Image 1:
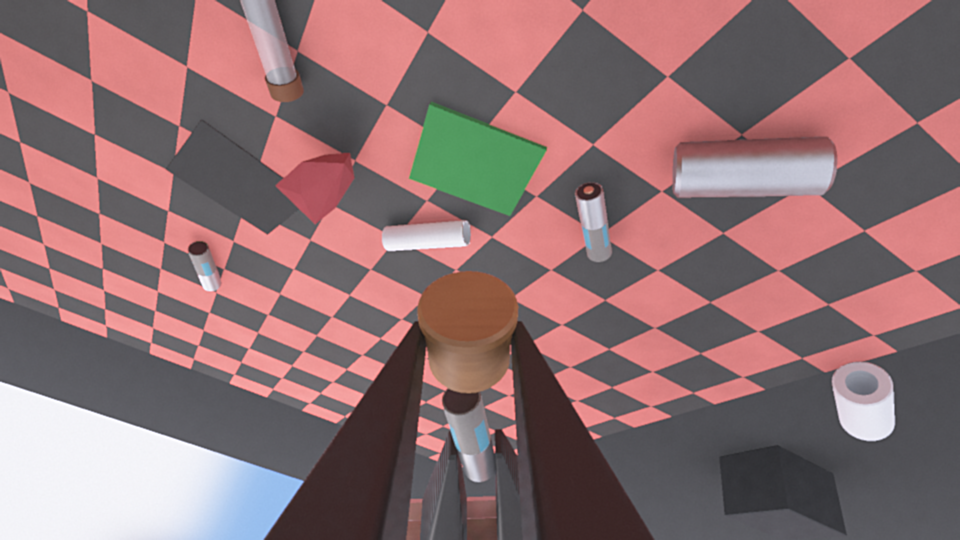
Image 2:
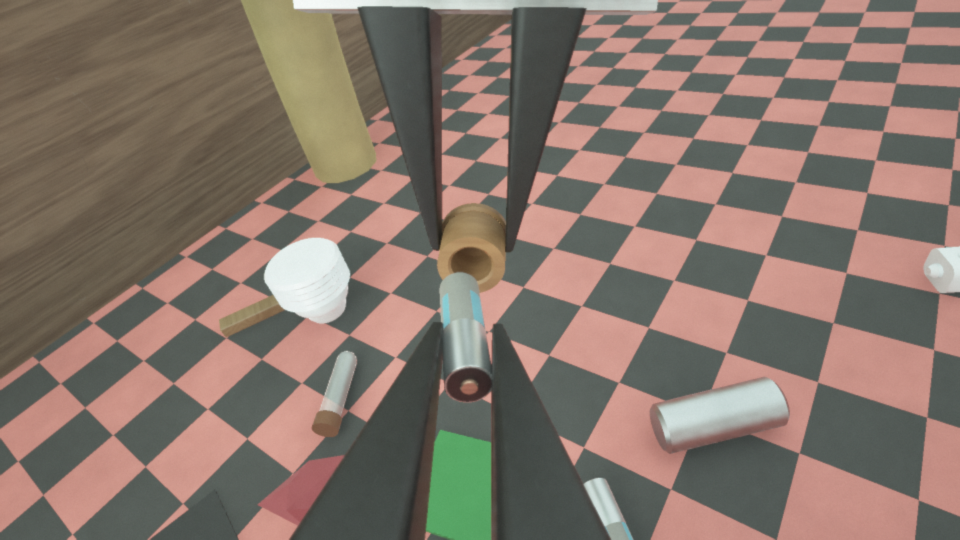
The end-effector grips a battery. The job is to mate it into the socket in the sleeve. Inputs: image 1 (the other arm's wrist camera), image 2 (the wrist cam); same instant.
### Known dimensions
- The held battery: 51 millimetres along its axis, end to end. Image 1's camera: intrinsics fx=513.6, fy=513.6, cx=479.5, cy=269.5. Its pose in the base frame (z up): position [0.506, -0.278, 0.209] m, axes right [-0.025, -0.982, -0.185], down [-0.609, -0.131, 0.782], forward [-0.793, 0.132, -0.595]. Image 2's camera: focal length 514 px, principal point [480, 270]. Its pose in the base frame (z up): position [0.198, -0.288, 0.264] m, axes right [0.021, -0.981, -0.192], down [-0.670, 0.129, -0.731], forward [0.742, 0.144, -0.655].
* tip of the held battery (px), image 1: [461, 397]
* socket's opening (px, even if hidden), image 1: [469, 357]
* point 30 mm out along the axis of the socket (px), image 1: [470, 404]
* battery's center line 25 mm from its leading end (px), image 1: [471, 434]
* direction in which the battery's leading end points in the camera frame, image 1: [-0.14, -0.74, -0.66]
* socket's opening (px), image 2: [471, 266]
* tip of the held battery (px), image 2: [459, 288]
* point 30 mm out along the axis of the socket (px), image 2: [465, 313]
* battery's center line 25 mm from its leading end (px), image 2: [463, 330]
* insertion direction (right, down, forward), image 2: [0.05, -0.56, 0.82]
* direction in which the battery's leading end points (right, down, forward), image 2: [-0.09, -0.52, 0.85]
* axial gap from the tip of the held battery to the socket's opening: 20 mm
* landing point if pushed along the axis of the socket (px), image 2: [463, 259]
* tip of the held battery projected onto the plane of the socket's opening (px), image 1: [459, 365]
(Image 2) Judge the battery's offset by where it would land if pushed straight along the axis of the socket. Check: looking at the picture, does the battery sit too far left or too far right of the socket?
Too far left
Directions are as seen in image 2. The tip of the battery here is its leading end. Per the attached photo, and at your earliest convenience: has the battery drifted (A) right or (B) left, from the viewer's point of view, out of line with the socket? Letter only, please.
B
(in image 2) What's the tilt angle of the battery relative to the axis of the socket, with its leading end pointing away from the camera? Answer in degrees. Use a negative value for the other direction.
4
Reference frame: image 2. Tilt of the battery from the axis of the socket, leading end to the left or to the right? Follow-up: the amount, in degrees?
8 deg left
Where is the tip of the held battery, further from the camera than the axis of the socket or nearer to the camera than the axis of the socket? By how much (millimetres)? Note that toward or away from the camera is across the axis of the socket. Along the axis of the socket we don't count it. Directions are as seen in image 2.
3 mm nearer
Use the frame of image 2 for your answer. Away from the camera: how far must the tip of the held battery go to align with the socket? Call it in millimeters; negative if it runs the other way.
3
